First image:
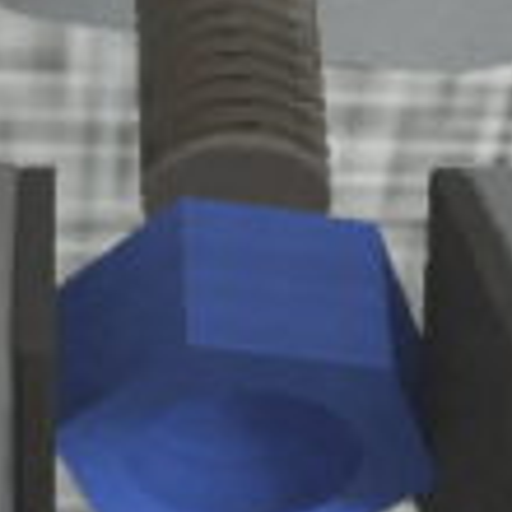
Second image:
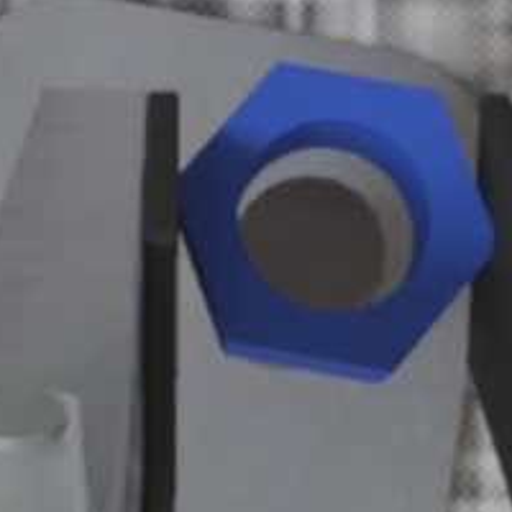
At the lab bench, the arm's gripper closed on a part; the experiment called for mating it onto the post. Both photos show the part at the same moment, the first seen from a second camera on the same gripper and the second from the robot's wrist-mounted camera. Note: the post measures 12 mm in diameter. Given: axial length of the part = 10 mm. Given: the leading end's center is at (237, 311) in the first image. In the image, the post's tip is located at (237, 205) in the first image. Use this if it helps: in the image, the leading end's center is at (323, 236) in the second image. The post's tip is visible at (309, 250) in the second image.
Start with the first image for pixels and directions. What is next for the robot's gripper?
It's lined up and straight, so guide it straight on.
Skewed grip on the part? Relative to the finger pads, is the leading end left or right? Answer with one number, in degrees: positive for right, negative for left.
0.0
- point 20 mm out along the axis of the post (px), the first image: (253, 488)
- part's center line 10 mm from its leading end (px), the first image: (245, 456)
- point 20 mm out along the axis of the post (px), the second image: (331, 207)
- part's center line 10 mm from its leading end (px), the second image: (334, 214)
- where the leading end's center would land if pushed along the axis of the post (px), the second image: (314, 252)
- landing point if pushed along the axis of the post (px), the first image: (231, 204)
